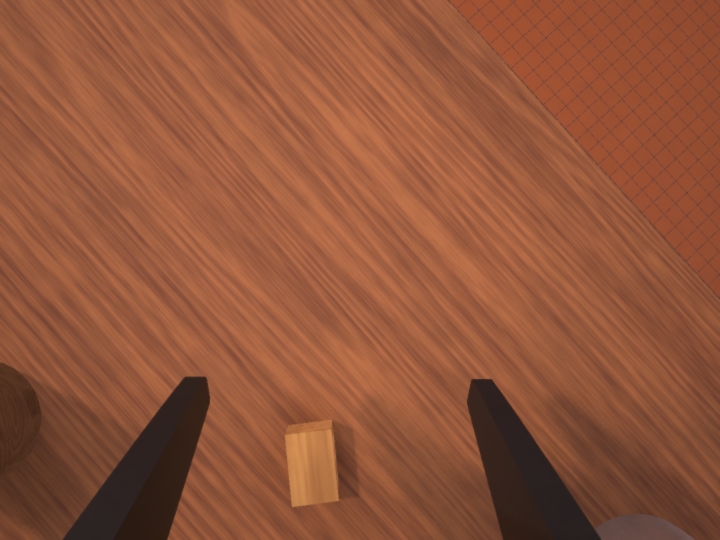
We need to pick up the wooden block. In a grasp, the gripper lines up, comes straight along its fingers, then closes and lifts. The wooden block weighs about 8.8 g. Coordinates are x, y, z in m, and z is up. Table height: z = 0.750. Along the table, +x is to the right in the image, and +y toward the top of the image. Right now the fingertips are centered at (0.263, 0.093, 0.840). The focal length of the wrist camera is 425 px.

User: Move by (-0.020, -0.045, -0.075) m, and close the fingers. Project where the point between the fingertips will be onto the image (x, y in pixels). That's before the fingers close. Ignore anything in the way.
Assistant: (302, 443)

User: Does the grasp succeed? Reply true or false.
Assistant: true

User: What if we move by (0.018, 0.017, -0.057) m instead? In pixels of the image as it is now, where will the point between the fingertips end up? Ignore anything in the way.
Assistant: (377, 327)

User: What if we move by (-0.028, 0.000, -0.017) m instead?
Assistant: (269, 379)

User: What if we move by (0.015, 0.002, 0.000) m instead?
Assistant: (383, 384)

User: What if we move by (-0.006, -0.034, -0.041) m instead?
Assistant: (327, 446)

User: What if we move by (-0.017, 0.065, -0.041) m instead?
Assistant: (302, 224)

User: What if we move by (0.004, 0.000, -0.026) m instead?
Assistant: (350, 374)

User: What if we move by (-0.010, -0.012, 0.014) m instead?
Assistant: (308, 437)

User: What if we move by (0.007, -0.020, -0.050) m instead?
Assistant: (355, 407)
